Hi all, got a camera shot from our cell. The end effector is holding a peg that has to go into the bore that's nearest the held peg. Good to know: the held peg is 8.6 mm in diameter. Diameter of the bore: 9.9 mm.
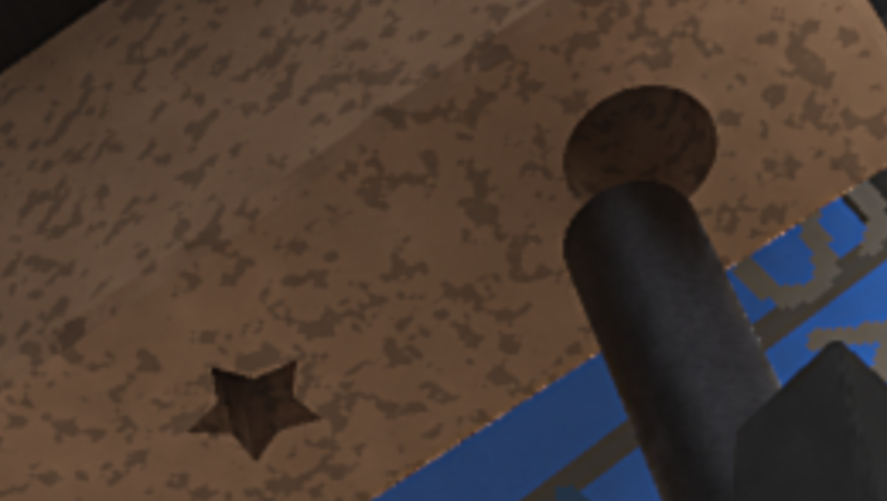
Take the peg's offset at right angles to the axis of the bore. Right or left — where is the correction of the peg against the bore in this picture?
Right
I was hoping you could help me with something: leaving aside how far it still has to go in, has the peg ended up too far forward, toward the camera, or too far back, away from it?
back
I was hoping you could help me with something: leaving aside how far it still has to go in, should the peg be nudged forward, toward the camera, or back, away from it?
forward
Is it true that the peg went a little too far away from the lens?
Yes
